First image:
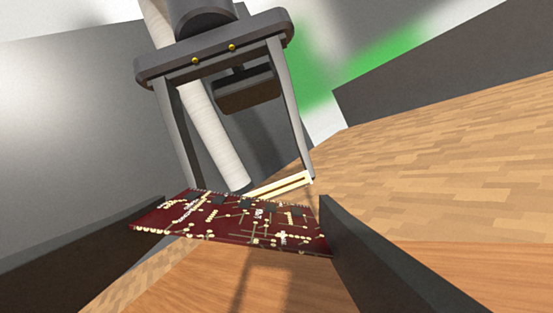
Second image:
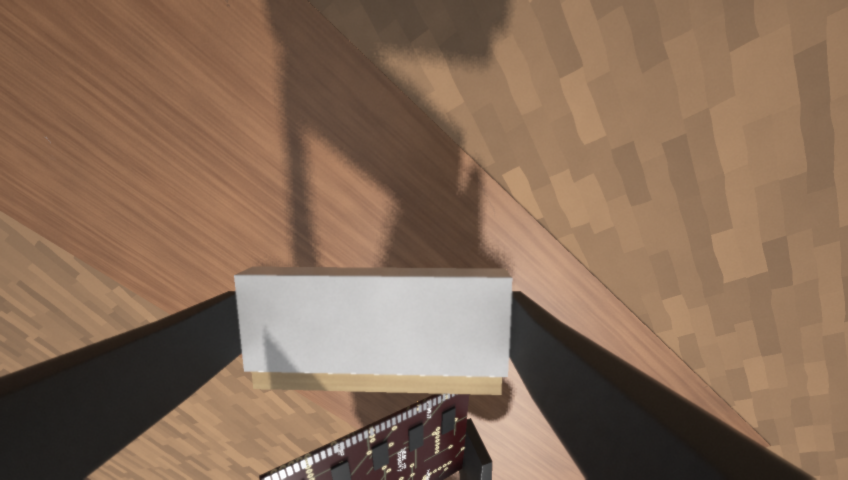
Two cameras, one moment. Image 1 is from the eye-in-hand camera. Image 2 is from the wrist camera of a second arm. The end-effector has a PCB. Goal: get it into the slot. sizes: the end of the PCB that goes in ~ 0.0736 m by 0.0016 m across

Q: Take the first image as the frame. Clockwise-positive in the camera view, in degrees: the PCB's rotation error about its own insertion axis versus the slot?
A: 31°
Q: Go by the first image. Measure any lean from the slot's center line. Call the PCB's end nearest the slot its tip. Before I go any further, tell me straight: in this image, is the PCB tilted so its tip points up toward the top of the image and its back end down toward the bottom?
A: Yes
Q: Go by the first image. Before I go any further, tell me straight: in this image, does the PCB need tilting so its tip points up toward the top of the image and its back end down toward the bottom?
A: No
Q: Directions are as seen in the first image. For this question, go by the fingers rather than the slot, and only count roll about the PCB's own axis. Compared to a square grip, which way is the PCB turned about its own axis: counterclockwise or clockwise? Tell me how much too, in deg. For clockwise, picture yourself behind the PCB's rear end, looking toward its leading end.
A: Clockwise, 9°
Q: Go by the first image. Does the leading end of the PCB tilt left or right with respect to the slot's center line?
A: Left
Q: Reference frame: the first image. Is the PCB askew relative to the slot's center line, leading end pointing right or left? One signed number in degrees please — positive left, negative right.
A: 5
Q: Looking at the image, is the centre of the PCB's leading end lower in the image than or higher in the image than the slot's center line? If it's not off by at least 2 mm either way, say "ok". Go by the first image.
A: ok
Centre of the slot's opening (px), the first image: (253, 197)
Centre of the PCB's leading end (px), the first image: (249, 197)
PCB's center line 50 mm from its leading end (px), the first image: (235, 233)
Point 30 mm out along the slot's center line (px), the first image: (243, 197)
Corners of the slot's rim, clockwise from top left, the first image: (203, 216), (302, 177), (304, 179), (204, 218)
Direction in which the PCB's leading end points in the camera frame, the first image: [-0.01, -0.09, 1.00]
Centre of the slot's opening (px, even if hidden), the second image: (377, 385)
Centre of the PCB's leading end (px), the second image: (378, 421)
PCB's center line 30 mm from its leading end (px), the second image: (383, 473)
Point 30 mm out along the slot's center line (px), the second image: (379, 464)
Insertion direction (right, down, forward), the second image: [0.00, -0.98, -0.18]
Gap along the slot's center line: 13.5 mm
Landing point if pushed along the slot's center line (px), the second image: (377, 385)
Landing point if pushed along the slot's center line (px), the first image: (253, 197)
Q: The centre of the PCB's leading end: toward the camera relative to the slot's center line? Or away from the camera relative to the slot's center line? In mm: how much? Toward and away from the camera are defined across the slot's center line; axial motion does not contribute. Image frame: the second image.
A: 0.0 mm
